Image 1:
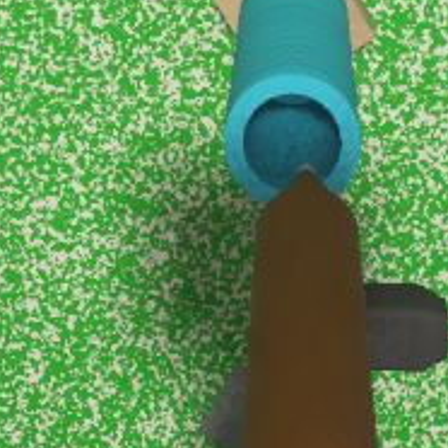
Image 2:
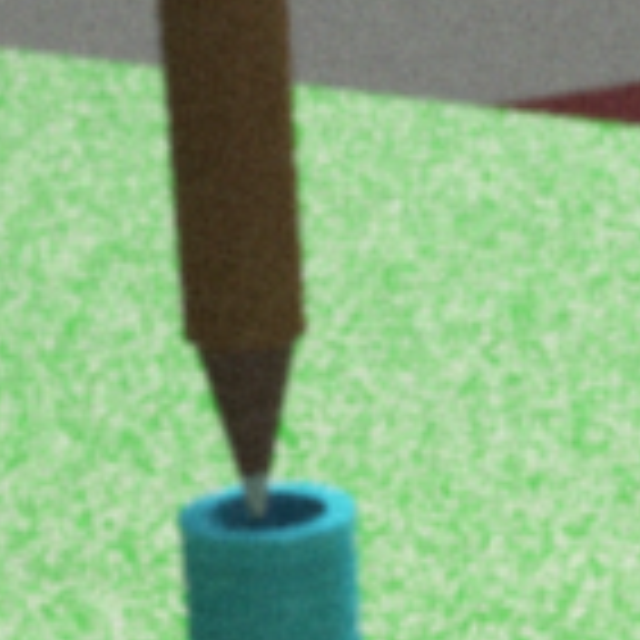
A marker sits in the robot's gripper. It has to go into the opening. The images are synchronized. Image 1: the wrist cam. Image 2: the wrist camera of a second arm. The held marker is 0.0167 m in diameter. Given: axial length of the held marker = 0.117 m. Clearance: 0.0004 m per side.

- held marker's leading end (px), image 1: (306, 167)
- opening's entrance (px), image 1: (292, 142)
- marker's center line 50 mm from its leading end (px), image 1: (307, 322)
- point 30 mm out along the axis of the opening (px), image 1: (291, 223)
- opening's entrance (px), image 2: (266, 510)
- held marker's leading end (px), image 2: (257, 514)
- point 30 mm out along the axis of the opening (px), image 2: (252, 298)
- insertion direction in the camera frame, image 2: [0.05, 0.96, 0.27]
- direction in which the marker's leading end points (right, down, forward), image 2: [0.05, 0.96, 0.27]
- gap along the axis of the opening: 1.1 mm
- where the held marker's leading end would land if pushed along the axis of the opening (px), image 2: (257, 522)
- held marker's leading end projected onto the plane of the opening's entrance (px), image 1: (306, 165)
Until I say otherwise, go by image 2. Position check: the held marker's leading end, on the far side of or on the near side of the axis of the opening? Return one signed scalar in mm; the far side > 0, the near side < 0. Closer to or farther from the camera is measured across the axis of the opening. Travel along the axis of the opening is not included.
-4.5
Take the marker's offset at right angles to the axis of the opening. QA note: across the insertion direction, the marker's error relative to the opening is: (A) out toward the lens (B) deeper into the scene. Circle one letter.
A
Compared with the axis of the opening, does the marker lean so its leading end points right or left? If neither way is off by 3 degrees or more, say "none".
none
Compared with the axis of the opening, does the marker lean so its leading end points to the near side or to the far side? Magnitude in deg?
0 degrees
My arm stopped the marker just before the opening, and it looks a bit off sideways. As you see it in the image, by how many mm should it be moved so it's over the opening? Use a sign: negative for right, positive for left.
-1.3 mm
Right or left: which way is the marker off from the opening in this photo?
It's off to the left.
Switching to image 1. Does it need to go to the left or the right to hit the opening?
left
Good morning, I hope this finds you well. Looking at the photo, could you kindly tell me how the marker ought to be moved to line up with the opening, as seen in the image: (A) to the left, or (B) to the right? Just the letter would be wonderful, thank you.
A
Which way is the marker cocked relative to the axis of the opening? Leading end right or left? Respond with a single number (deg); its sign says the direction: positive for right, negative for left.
0
